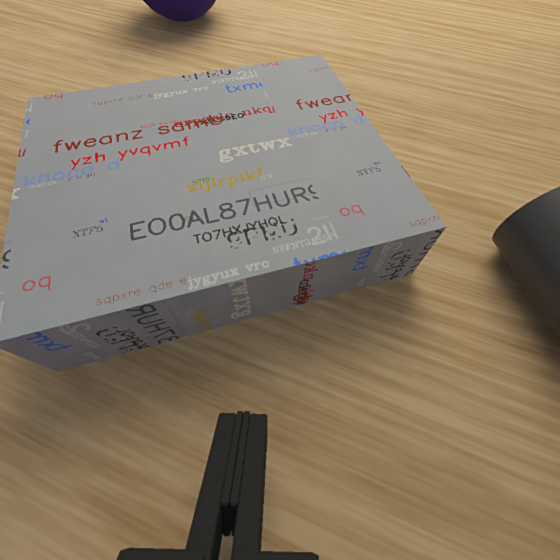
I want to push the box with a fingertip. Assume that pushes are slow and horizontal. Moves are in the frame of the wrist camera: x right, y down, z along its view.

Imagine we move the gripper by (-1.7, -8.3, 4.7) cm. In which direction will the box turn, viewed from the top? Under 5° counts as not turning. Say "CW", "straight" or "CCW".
straight

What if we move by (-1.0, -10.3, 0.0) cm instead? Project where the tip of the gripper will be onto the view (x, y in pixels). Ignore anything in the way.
(210, 81)

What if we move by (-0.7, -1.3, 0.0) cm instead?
(220, 382)
